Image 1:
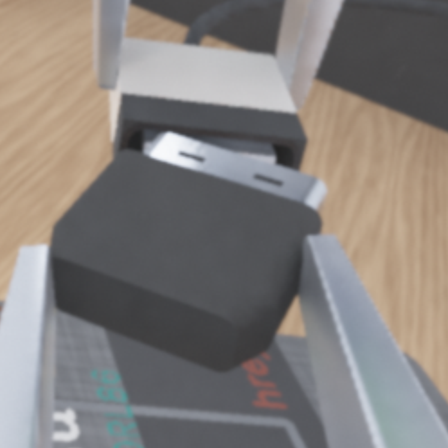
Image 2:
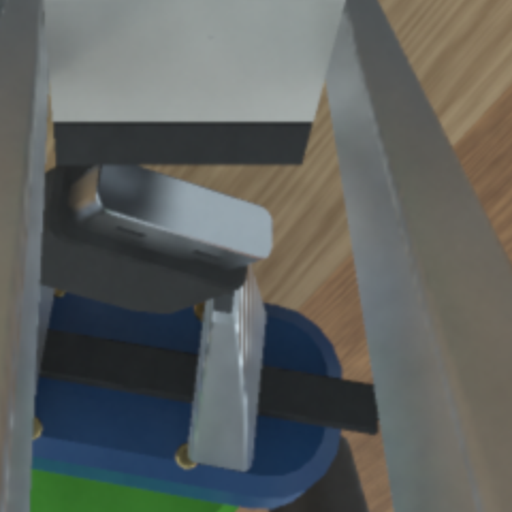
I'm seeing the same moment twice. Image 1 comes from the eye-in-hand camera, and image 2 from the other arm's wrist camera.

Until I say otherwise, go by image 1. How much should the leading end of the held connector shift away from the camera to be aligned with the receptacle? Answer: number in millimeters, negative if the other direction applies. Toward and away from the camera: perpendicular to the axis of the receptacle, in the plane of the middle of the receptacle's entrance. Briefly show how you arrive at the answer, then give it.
Image 1: leading end at (237, 173), receptacle at (210, 158)
Image 2: leading end at (188, 208), receptacle at (177, 127)
Let g be the gap along the axis, d the offset away from image 1's camera, and s the offset to the right in image 1
s ≈ 3.7 mm
In image 1 it looks 3.3 mm out along the axis: 0.5 g + 0.87 d - 0.02 s = 3.3
In image 2 it looks 10.8 mm out along the axis: 0.5 g - 0.83 d + 0.25 s = 10.8
Solving: g = 13.4 mm, d = -3.8 mm
So: 3.8
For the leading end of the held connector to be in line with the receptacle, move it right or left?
Left
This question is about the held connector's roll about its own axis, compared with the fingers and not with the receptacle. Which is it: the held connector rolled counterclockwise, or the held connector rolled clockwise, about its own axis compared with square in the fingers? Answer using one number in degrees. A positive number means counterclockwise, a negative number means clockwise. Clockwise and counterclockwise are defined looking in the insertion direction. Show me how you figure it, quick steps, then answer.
Across its leading end, its midline runs from (155, 148) to (325, 200)
Square in the fingers, that would run from (155, 151) to (325, 196)
So it's rolled about 3° clockwise
So: -3
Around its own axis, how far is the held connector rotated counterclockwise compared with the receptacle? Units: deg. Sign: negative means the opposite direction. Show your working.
Across its leading end, its midline runs from (155, 148) to (325, 200)
Matched to the receptacle, that would run from (156, 141) to (323, 207)
So it's rolled about 6° counterclockwise
So: 6
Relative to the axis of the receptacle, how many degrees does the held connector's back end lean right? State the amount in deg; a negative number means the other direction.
-29
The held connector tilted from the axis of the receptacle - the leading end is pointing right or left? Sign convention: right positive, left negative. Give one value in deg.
29
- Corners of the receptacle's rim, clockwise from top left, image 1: (130, 127), (297, 146), (286, 187), (123, 169)
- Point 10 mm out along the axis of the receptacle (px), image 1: (217, 188)
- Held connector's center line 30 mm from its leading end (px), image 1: (153, 291)
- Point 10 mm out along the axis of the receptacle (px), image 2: (174, 164)
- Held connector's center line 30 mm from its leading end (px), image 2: (89, 255)
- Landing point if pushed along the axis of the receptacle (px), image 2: (193, 161)
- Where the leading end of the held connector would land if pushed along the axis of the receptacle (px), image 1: (227, 133)
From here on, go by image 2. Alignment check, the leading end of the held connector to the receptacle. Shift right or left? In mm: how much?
Left, 2.5 mm
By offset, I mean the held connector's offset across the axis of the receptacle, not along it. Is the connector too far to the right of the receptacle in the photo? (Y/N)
Y
